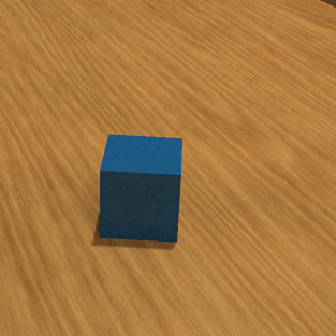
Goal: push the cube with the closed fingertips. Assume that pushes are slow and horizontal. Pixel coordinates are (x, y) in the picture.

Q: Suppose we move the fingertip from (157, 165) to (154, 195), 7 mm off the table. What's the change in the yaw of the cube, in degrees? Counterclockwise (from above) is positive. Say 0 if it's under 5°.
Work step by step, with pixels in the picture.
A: In the picture, it goes mostly down.
The center of mass is at (142, 187). Projected to the push's height, it's at (141, 205).
The push's line passes right of the center of mass.
Pushing down, right of the center of mass, turns it clockwise.
Answer: -23
